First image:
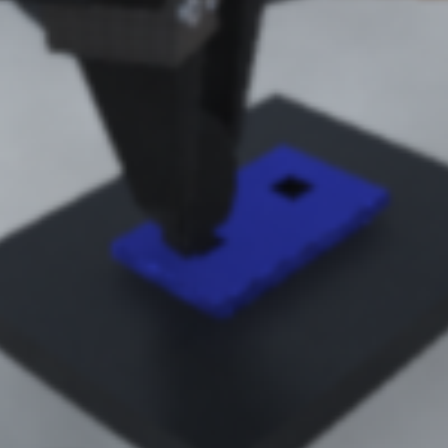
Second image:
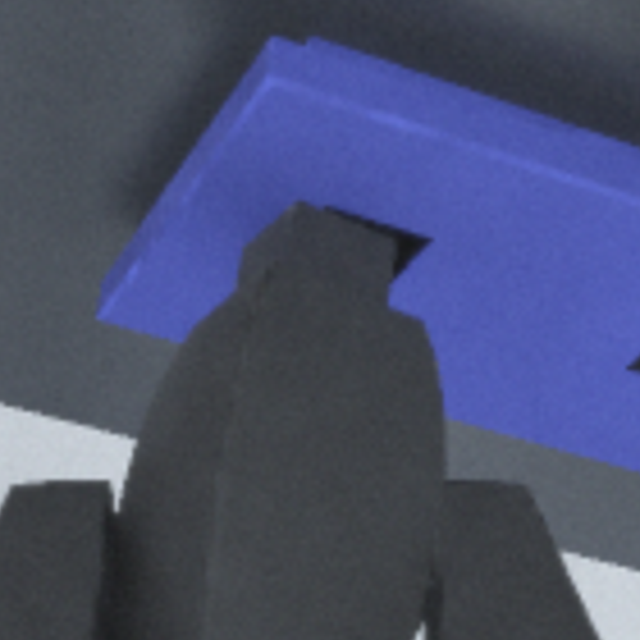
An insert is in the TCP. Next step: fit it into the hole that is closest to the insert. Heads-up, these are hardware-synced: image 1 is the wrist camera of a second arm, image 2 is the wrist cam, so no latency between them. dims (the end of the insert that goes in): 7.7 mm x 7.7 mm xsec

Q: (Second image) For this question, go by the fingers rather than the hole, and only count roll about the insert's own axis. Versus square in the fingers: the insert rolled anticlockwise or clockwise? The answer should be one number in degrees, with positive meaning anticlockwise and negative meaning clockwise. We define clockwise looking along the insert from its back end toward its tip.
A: -27
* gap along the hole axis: 1 mm

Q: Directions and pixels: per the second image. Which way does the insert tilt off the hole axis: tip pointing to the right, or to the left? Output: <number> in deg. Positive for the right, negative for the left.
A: +5

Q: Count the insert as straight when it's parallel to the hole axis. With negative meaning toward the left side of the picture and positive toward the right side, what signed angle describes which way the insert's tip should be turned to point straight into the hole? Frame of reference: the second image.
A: -5°
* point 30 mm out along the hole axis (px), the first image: [194, 115]
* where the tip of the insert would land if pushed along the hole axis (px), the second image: [319, 233]
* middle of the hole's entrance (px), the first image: [201, 242]
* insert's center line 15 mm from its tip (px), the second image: [285, 450]
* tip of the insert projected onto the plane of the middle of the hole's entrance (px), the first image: [188, 247]

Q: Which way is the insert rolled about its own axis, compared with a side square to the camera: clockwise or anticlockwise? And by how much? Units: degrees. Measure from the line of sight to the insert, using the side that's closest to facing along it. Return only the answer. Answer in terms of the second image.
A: 24° clockwise
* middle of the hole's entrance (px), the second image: [354, 251]
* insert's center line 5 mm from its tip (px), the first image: [187, 225]

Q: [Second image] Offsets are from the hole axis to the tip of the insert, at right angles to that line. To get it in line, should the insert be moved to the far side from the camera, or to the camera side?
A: To the far side from the camera, 2 mm.

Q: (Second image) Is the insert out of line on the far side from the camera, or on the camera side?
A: On the camera side, 2 mm.
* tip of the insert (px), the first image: [188, 244]
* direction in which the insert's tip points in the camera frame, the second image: [0.12, -0.74, 0.67]
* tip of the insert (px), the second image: [319, 241]

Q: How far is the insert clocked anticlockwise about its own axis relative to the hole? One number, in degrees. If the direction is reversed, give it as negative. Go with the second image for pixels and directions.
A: -5
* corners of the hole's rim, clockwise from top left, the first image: [174, 243], [201, 227], [228, 241], [201, 258]
